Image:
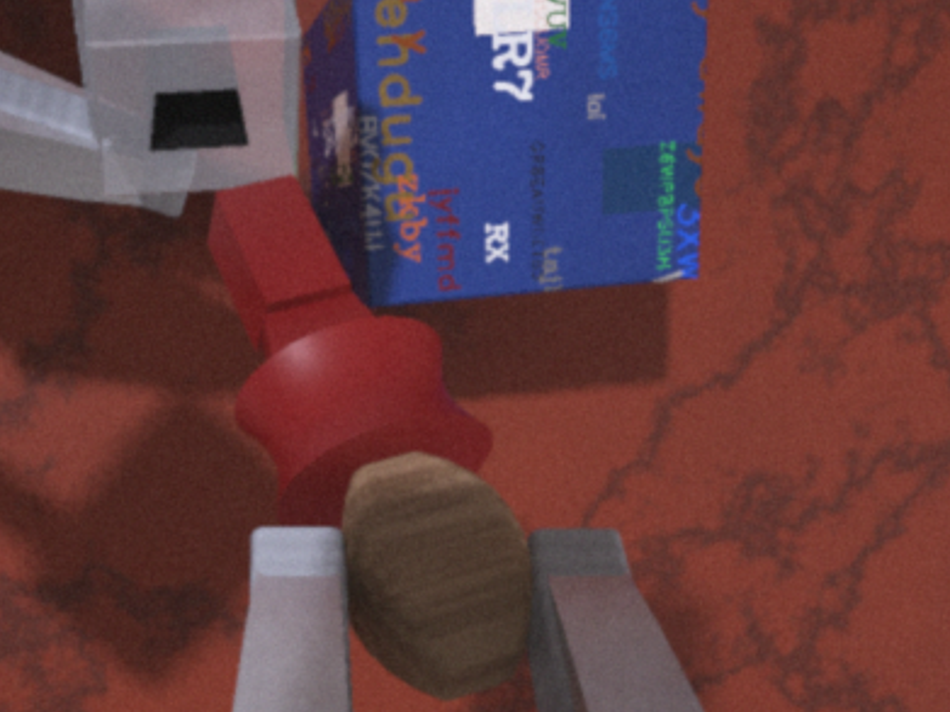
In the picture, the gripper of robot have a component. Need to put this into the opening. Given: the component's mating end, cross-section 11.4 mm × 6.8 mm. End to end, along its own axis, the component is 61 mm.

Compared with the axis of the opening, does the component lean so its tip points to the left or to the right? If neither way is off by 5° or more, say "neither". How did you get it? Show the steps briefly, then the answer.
Tip at (253, 206)
50 mm back along its center line: (431, 573)
If it were straight, that would be at (314, 551)
The difference has a component of 118.3 px to the right
At about 11.27 px/mm, that's 118.3 / 11.27 = 10.5 mm
Its back end leans asin(10.5 / 50) = 12° that way, so its tip points to the left
So: left
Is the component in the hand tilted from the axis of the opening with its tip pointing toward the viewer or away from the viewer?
toward
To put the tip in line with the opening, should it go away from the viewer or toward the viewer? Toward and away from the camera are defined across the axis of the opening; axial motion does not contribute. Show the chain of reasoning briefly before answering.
Tip at (253, 206), opening at (198, 120)
Gap along the axis ≈ 11.4 mm
Pushed straight in, it lands at (243, 148)
Its miss has a component of 34.8 px away from the viewer
Scale that way ≈ 8.01 px/mm
Offset = 34.8 / 8.01 = 4.3 mm
So: toward
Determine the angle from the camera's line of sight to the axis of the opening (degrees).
31
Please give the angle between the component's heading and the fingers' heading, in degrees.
23
